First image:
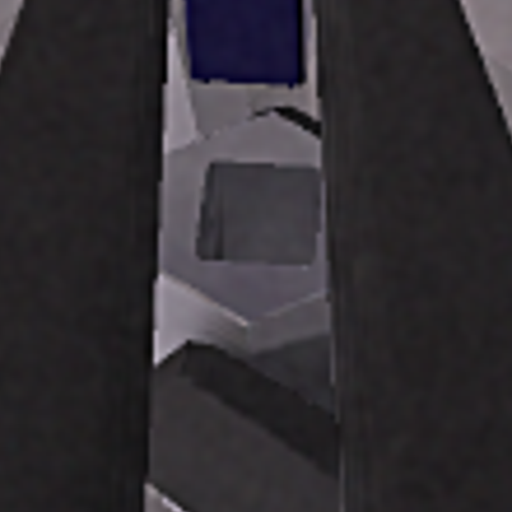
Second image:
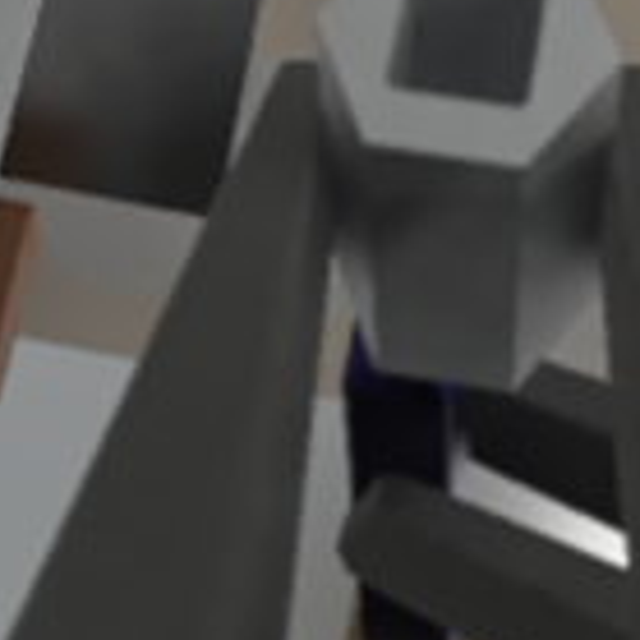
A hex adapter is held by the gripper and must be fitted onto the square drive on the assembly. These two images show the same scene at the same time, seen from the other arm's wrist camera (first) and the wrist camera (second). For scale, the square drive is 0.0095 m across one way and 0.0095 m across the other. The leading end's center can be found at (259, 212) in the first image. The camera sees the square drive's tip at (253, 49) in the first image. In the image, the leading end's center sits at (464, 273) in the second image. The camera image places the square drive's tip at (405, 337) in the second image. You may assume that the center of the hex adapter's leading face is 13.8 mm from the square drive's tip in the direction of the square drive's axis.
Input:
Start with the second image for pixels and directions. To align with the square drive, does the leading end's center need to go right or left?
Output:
Left
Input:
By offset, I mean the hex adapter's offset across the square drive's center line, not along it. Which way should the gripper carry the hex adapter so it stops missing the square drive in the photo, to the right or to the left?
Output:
It should carry it to the left.
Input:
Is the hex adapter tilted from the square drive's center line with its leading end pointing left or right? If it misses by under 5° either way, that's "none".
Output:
none
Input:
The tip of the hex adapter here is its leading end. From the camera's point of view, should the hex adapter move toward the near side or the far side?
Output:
Toward the far side.
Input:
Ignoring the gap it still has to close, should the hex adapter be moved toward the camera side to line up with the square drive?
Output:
No
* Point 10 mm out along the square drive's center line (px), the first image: (257, 131)
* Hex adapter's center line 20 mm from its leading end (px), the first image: (268, 361)
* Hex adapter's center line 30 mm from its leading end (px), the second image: (466, 67)
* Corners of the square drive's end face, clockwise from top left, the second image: (368, 287), (459, 302), (443, 388), (350, 373)
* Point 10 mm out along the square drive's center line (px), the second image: (403, 280)
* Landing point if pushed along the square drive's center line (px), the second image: (464, 352)
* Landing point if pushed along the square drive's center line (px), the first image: (253, 99)
